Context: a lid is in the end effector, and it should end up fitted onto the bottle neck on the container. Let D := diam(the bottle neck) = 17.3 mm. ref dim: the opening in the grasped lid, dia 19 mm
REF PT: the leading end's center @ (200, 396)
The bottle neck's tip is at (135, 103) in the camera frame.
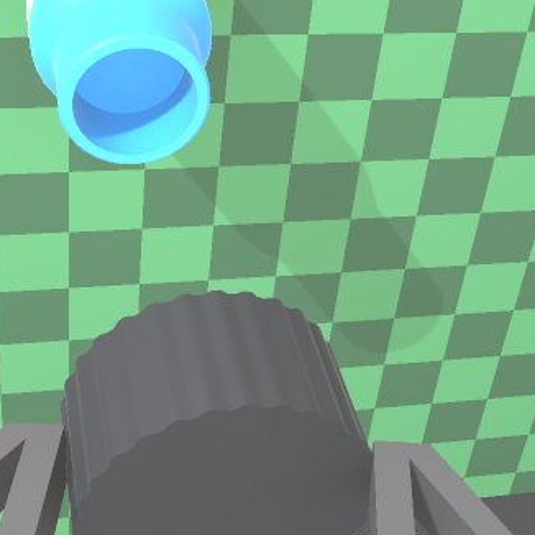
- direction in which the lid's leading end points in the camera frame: [-0.21, -0.56, 0.80]
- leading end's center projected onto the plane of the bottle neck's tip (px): (142, 119)
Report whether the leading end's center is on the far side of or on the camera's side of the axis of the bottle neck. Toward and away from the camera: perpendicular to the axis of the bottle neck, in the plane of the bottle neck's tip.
far side
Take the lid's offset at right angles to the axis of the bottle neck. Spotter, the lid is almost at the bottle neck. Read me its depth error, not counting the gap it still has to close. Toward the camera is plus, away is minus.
-2.3 mm
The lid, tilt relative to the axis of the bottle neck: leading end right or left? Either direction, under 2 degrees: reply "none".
none
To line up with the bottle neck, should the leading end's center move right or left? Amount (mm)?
0.4 mm left
